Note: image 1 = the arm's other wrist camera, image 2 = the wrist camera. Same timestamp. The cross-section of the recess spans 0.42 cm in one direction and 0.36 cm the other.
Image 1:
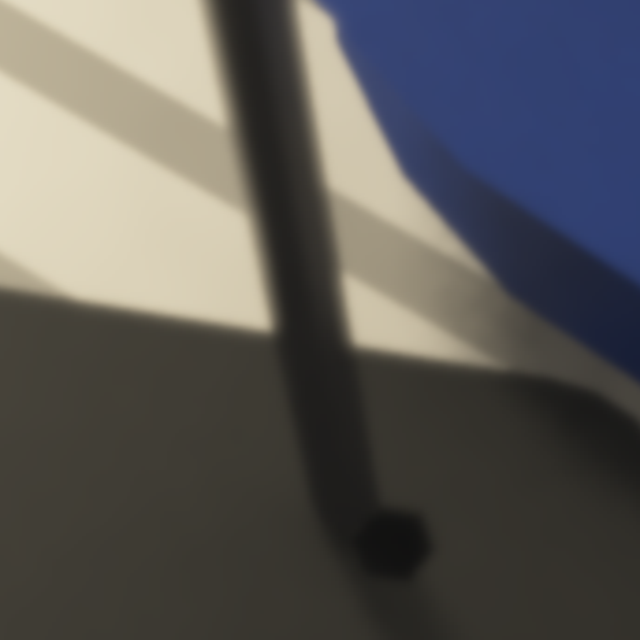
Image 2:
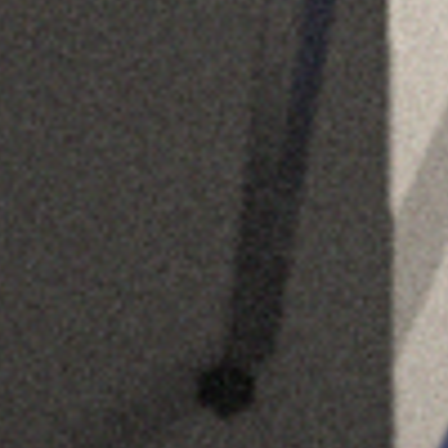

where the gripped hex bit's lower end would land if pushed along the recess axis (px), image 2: (249, 348)
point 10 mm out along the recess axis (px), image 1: (413, 459)
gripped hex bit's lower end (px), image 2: (249, 345)
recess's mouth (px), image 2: (226, 388)
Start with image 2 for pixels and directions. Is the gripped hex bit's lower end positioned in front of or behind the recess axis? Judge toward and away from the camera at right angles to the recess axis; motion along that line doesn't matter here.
behind
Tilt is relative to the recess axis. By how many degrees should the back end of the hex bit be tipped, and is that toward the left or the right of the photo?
8°, toward the left.
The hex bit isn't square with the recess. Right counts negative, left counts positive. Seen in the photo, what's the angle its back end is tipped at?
-8°
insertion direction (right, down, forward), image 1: [0.01, 0.32, 0.95]
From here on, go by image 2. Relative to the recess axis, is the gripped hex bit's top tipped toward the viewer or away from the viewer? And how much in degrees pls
away, 10°
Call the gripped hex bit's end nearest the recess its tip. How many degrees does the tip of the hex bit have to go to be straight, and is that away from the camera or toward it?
10°, away from the camera
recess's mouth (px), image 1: (393, 542)
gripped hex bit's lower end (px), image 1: (345, 504)
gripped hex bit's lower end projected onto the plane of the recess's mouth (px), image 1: (344, 507)
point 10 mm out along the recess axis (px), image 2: (217, 330)
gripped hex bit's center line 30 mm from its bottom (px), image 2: (297, 15)
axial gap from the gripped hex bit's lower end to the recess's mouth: 0.4 mm
